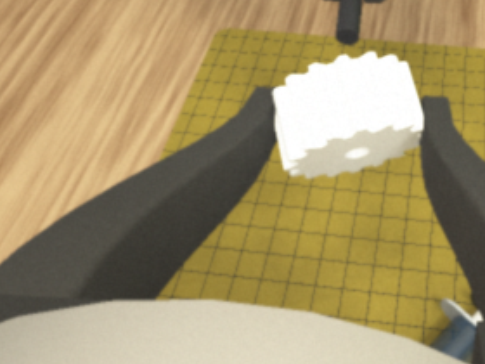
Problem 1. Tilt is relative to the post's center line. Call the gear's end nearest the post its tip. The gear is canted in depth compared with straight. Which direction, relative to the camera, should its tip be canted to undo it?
Away from the camera
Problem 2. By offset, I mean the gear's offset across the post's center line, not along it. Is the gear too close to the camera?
No.
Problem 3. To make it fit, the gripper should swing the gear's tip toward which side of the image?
Right
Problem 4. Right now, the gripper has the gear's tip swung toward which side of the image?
Left
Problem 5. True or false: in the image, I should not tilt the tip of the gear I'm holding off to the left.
True
